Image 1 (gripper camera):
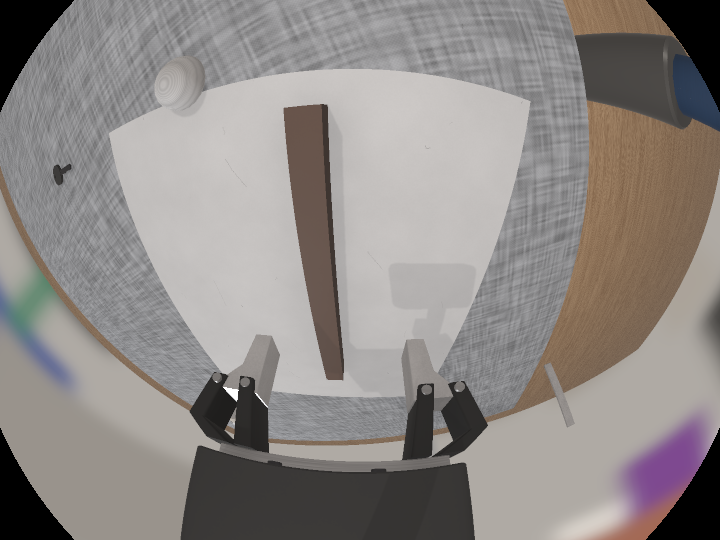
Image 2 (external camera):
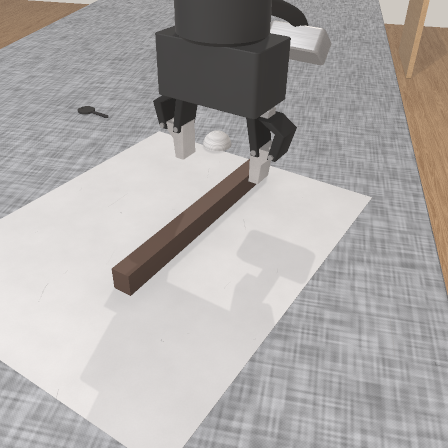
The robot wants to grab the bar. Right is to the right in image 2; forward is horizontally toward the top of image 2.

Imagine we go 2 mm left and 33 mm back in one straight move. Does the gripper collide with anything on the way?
No.
